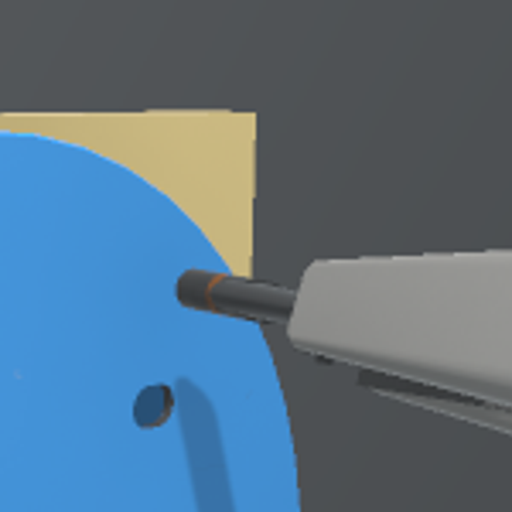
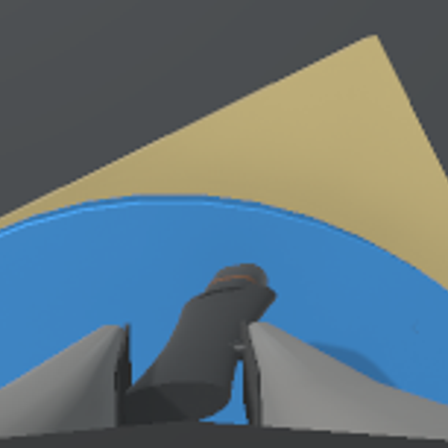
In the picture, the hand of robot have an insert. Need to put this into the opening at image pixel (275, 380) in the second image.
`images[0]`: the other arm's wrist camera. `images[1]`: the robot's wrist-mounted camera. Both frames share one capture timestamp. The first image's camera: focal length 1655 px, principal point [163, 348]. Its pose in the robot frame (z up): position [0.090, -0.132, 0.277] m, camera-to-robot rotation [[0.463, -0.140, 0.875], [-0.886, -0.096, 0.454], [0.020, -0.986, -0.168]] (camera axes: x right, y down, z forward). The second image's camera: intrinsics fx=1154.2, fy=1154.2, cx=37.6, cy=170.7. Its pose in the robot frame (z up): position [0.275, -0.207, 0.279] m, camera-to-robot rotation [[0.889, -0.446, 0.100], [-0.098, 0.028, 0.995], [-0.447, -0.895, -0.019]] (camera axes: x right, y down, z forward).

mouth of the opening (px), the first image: [153, 406]
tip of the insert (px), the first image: [198, 289]
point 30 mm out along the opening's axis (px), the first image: [310, 436]
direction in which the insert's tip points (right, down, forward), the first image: [-0.59, -0.14, 0.80]
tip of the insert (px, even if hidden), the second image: [240, 282]
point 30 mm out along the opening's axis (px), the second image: [296, 432]
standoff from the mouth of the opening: 0.0066 m
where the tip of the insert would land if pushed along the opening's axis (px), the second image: [237, 276]
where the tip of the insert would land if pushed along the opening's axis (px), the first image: [165, 285]
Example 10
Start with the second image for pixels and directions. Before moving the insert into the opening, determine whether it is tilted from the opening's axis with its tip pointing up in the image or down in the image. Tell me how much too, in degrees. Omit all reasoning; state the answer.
up, 6°
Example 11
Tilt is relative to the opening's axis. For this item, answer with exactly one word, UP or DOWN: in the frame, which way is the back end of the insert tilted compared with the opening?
DOWN
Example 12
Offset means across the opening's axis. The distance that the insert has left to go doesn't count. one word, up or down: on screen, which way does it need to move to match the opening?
down
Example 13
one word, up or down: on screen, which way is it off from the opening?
up
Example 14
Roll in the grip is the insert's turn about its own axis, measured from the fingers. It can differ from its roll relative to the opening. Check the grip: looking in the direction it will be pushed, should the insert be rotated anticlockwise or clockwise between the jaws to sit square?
It should be rotated clockwise between the jaws.
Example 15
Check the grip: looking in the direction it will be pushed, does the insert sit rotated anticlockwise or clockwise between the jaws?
It sits rotated anticlockwise between the jaws.
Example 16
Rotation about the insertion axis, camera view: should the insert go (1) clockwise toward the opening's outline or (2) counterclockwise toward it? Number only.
2
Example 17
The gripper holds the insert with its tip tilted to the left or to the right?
The tip is tilted to the right.
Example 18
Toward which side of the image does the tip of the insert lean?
Right
